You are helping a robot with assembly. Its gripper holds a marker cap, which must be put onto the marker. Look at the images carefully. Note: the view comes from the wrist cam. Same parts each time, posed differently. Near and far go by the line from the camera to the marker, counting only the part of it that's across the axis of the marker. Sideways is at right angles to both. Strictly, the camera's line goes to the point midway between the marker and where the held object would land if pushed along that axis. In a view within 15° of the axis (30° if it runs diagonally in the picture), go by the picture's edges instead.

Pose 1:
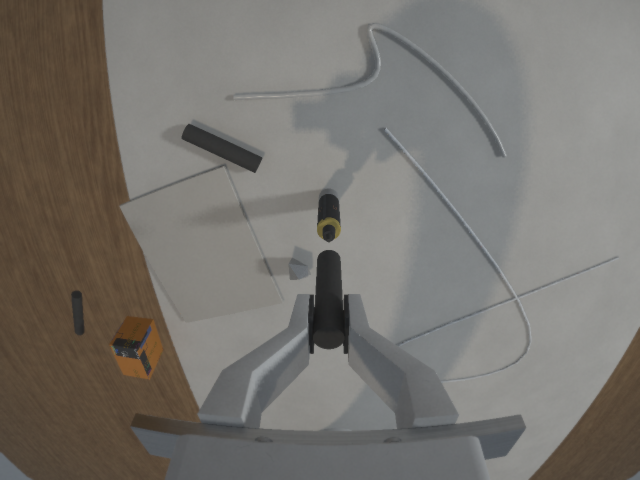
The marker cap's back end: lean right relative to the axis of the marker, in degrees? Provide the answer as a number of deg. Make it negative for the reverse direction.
0
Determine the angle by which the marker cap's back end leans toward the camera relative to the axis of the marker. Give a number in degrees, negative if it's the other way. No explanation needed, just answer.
0
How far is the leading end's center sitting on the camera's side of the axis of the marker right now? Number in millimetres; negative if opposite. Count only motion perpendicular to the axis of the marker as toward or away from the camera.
0.0

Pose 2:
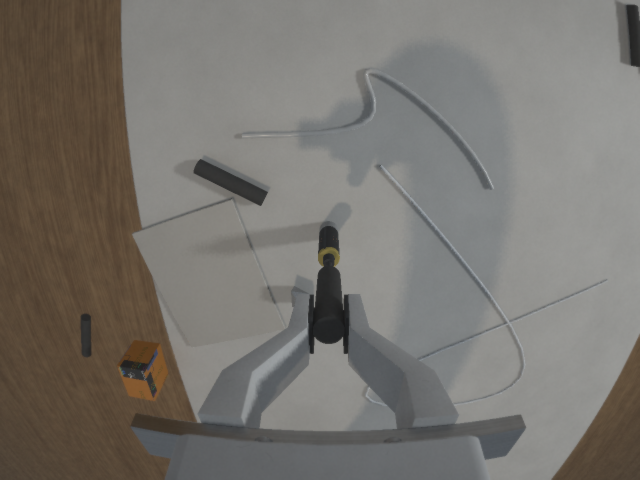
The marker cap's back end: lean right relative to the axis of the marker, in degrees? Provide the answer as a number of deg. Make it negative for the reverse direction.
0
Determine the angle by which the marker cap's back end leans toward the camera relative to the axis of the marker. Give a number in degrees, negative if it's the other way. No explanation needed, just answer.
+7
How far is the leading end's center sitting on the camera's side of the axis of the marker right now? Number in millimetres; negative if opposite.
+10.7

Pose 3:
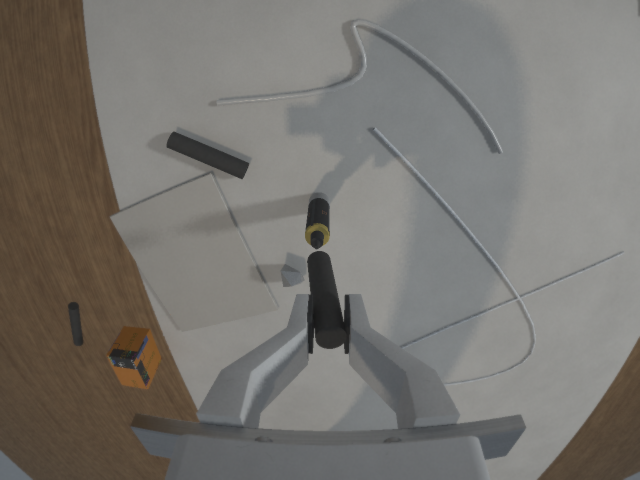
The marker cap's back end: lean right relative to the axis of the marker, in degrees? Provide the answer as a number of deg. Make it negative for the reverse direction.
+6
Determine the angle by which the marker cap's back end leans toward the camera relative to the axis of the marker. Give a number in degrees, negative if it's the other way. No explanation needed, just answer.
+1
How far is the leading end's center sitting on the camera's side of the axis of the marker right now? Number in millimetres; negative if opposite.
-0.7

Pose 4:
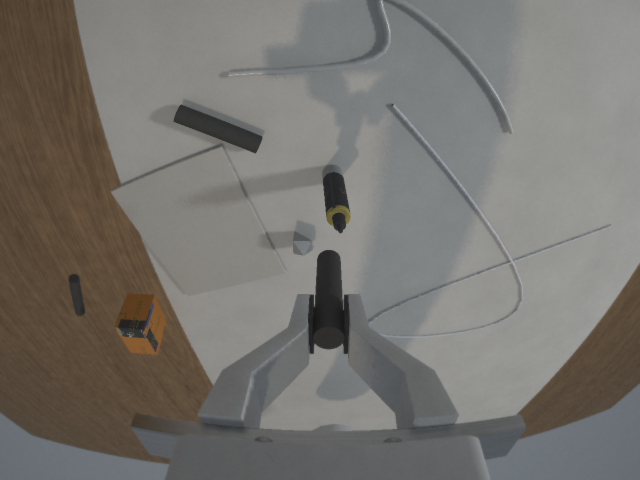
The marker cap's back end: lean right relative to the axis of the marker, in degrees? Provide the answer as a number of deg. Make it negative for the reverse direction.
-2
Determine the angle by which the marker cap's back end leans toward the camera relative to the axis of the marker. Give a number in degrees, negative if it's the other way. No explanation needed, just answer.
+12
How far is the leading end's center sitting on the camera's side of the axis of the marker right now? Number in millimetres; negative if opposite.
-0.5

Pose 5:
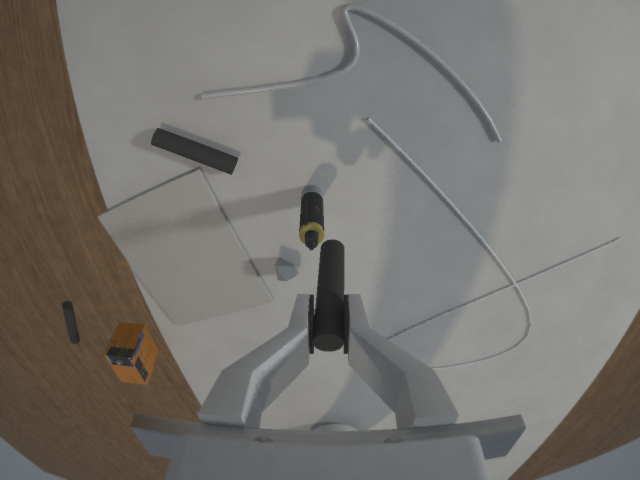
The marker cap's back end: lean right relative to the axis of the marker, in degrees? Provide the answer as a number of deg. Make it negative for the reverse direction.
-4
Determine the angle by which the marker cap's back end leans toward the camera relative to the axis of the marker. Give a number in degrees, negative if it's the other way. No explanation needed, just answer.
-5
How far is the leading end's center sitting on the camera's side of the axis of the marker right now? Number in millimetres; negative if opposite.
+4.7

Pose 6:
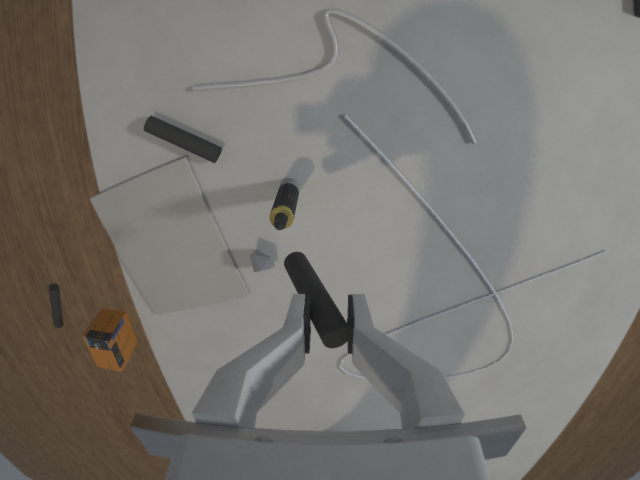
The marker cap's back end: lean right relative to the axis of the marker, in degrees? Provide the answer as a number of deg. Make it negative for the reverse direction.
+20
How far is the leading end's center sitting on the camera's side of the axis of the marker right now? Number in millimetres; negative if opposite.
-5.8

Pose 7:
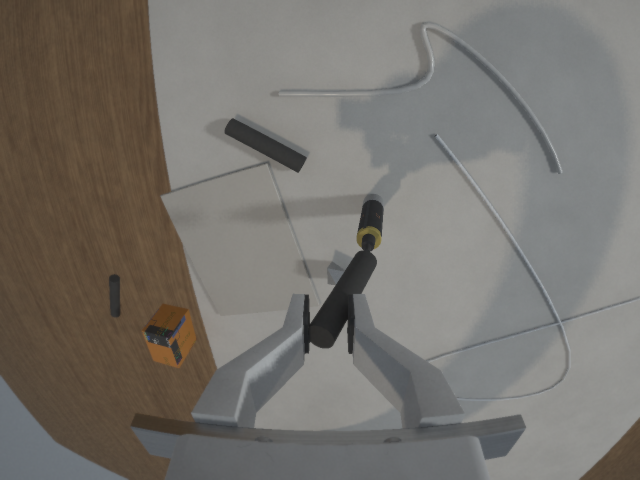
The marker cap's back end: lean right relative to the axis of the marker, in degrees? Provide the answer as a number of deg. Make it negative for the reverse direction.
-13
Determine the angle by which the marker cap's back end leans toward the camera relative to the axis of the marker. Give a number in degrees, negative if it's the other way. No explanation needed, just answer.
-2
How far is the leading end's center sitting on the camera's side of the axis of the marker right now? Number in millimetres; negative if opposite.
+1.6

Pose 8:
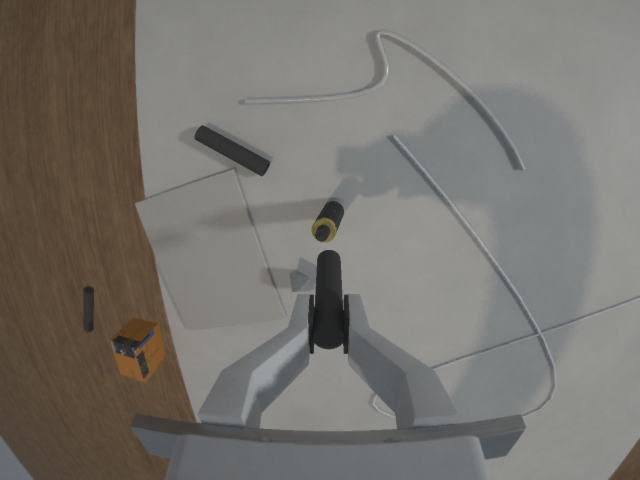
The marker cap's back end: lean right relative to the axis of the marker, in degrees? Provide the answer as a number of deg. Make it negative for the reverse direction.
+11
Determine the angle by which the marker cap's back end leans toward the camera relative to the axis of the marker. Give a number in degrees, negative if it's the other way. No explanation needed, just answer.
-5
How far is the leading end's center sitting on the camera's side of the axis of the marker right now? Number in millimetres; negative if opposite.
-4.5
